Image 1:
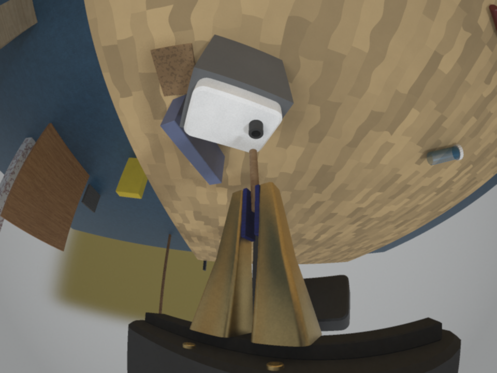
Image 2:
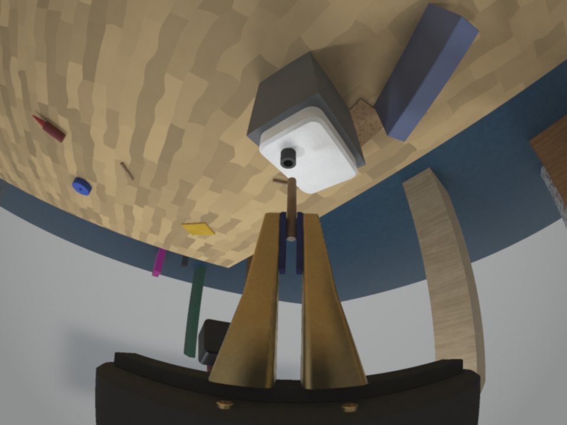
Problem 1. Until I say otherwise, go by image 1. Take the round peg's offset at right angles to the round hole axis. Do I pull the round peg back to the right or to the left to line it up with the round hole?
right
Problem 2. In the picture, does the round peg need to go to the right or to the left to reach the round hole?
It needs to go to the right.
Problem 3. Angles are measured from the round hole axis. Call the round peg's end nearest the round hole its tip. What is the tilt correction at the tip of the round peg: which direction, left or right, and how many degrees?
Right, 3°
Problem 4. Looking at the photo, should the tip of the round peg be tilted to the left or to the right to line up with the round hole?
To the right.
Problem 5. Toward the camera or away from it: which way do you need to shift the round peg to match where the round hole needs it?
Toward
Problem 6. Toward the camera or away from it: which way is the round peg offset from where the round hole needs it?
Away
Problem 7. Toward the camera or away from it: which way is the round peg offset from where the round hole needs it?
Away
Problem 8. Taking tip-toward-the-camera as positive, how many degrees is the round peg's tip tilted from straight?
6 degrees
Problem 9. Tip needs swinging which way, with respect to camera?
Away from the camera.
